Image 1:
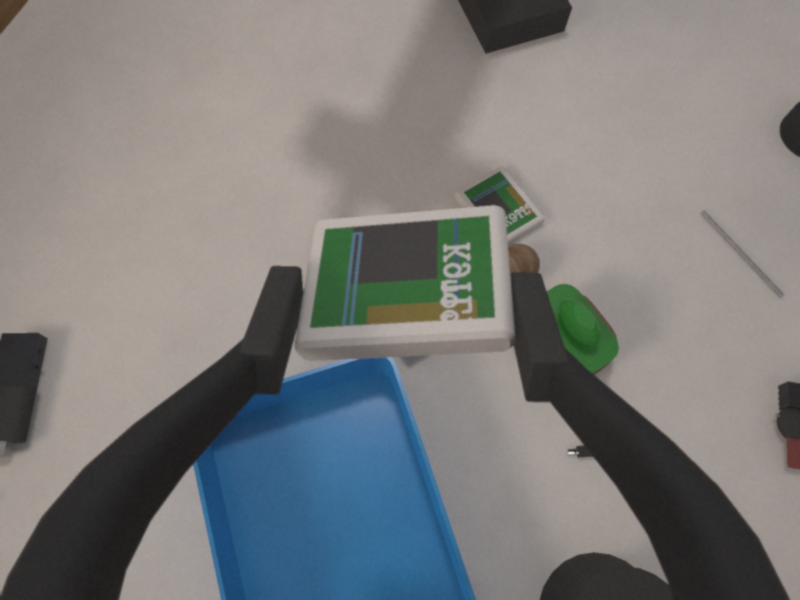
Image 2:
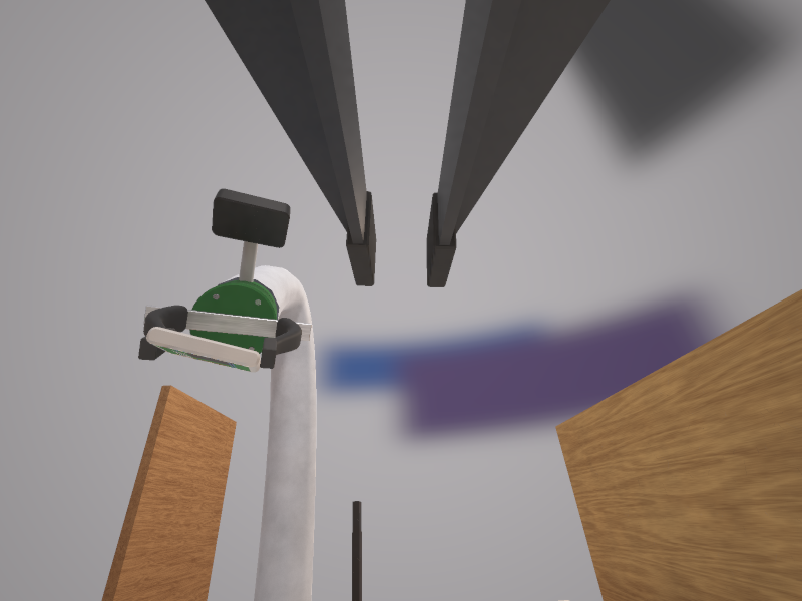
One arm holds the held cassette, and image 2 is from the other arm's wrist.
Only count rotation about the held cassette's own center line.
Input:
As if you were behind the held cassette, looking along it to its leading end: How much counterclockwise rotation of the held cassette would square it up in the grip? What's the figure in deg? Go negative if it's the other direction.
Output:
-10
